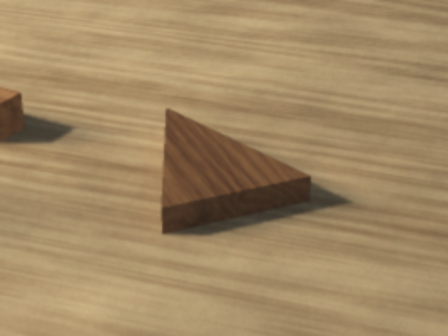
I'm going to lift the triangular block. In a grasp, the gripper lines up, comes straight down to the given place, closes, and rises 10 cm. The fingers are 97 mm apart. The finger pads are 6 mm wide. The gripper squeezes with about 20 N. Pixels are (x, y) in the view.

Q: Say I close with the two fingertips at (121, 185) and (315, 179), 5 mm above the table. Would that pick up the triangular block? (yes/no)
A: yes
